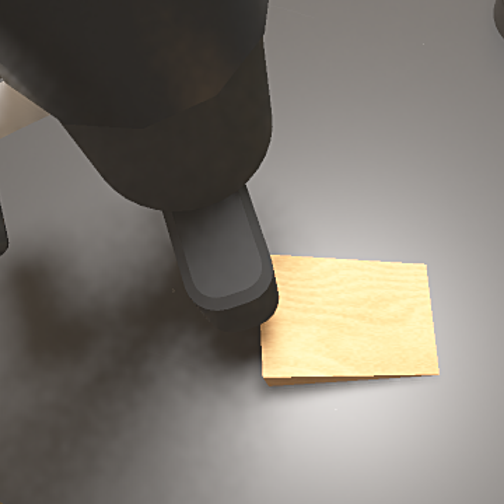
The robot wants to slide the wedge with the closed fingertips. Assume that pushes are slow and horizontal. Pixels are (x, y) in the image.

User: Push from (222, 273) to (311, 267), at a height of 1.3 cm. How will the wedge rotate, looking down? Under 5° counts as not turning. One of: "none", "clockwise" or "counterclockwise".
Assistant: clockwise
